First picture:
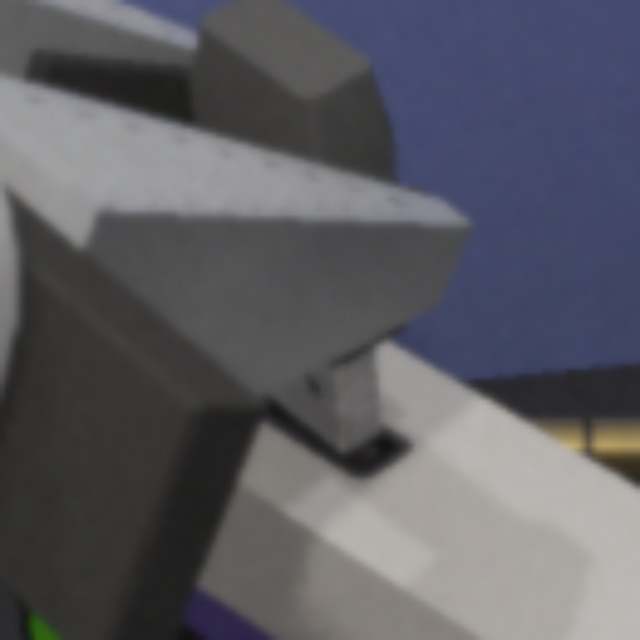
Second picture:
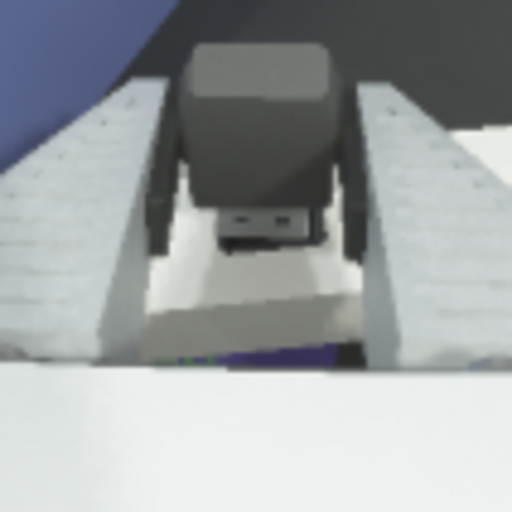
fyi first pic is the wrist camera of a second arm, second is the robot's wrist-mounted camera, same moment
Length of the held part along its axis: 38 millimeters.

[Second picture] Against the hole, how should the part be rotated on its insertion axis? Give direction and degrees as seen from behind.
Anticlockwise 7°

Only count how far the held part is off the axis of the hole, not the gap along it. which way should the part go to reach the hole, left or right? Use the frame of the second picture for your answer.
right

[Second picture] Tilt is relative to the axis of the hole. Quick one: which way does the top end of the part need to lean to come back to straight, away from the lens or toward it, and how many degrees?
Away from the lens, 7°

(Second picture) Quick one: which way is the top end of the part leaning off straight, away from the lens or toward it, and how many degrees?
Toward the lens, 7°

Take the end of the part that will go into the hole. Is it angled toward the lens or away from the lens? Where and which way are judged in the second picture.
Away from the lens
